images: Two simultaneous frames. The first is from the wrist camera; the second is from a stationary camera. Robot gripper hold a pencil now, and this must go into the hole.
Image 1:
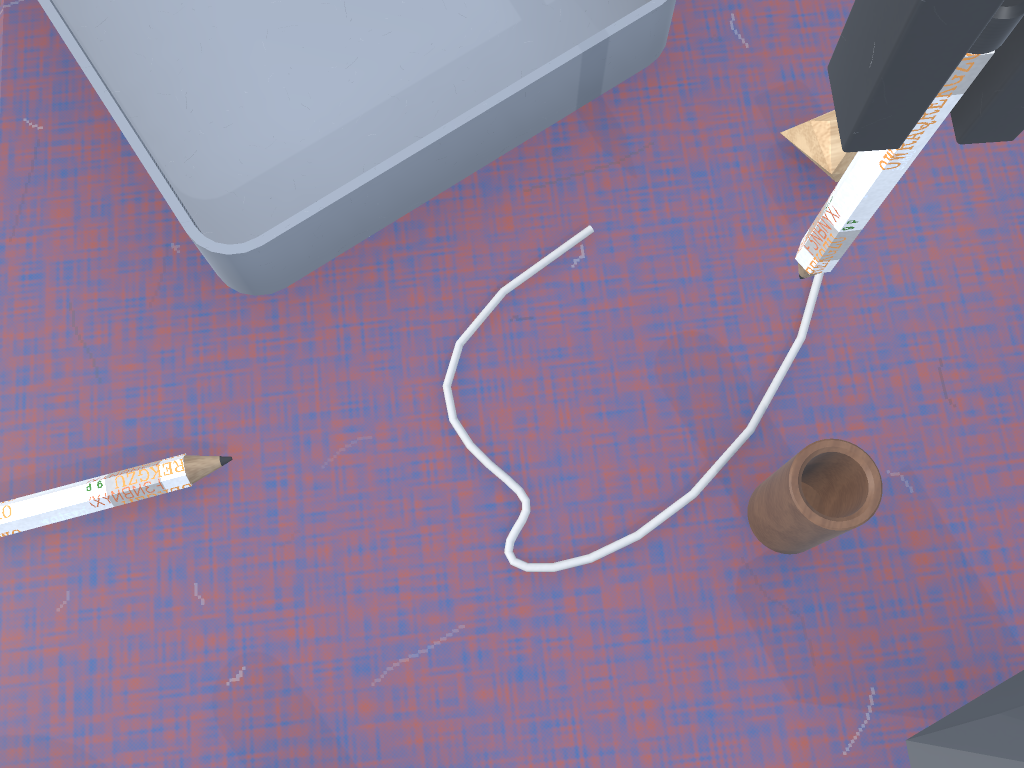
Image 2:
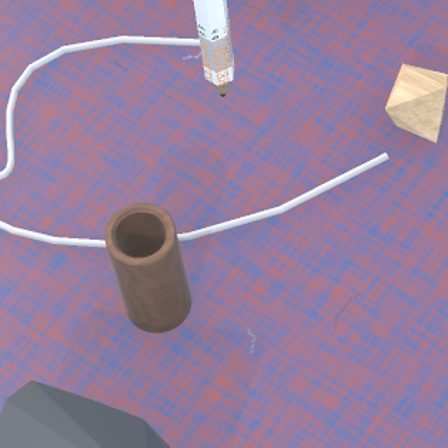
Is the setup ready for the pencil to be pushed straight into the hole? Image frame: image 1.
No. Shift the pencil 0.0065 m right and 0.0411 m down in the image. Then guide it straight in.

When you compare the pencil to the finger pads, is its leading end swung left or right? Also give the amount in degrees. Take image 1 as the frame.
0°
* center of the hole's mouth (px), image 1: (836, 483)
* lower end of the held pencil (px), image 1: (801, 277)
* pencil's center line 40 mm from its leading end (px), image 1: (865, 184)
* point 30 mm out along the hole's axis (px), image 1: (887, 451)
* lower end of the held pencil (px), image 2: (223, 96)
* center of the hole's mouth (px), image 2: (140, 233)
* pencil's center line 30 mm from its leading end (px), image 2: (213, 27)
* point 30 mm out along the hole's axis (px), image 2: (124, 173)
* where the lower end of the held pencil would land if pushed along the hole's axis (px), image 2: (226, 117)
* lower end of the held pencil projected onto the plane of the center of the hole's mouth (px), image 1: (788, 295)
